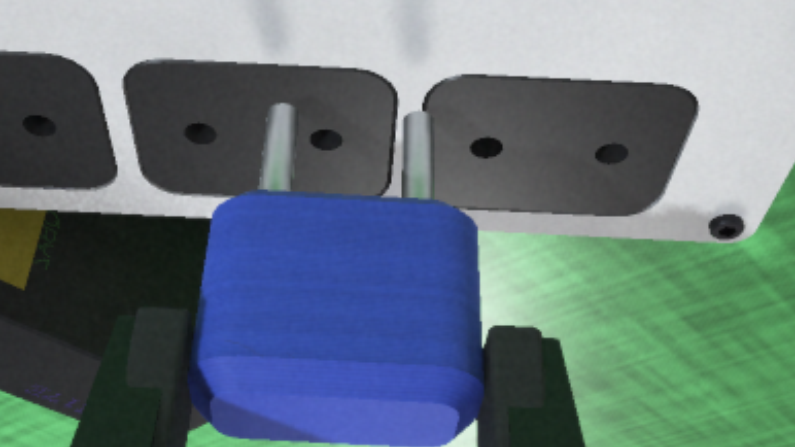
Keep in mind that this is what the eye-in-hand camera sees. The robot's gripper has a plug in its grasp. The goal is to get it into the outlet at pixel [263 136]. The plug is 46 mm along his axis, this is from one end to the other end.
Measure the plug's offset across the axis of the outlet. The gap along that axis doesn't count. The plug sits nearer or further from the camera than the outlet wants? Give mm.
Nearer, 11.5 mm.

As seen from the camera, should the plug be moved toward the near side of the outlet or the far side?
far

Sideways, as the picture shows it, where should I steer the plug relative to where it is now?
Further left
